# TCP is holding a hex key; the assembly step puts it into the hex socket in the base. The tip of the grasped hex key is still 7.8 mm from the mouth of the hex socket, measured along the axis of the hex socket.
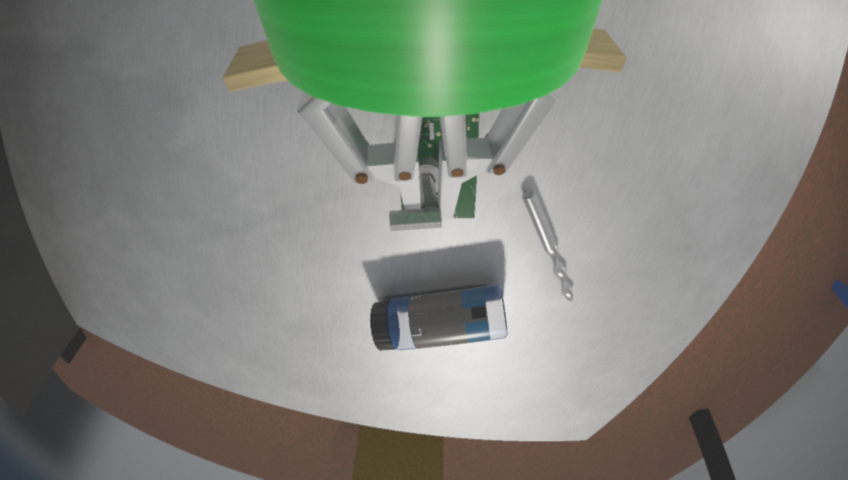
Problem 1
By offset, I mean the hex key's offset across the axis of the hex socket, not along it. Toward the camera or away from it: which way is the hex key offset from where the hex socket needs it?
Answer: Toward
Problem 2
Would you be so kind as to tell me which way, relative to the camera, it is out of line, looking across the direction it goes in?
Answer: Toward the camera
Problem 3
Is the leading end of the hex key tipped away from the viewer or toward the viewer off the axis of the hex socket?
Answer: away
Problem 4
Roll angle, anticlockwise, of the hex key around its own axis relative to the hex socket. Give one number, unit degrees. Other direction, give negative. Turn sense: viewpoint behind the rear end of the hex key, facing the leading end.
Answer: +2
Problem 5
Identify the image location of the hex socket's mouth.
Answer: (426, 180)
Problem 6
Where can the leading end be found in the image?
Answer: (425, 181)
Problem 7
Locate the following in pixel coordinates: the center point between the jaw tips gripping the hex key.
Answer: (429, 210)
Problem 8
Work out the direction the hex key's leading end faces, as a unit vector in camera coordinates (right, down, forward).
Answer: [-0.04, -0.47, 0.88]
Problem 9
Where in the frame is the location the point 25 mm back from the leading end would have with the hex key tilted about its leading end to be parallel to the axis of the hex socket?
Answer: (423, 203)
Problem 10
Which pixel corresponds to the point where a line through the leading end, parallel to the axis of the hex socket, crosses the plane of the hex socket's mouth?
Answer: (426, 175)
